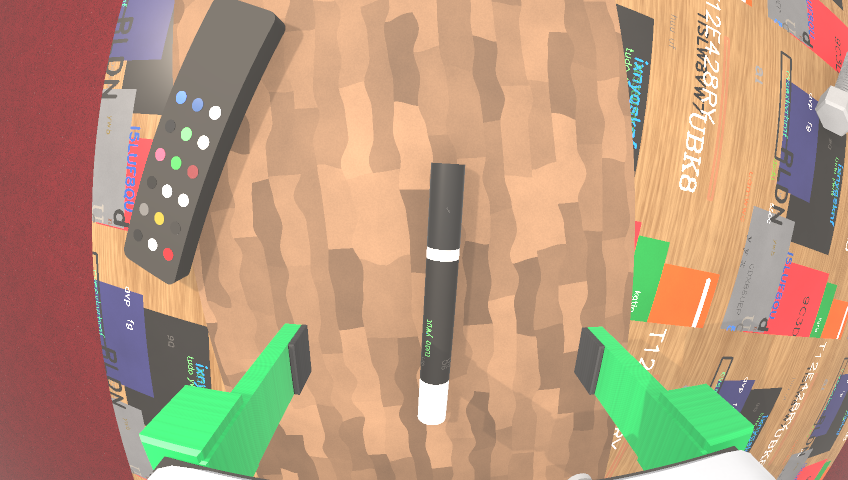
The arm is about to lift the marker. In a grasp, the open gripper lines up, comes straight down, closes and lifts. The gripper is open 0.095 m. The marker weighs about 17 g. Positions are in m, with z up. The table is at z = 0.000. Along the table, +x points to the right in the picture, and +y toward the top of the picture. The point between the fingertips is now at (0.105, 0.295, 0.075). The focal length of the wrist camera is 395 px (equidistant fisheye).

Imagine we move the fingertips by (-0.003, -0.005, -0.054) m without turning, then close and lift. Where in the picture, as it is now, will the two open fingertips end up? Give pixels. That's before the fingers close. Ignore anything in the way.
(333, 307) and (530, 310)

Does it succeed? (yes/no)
no
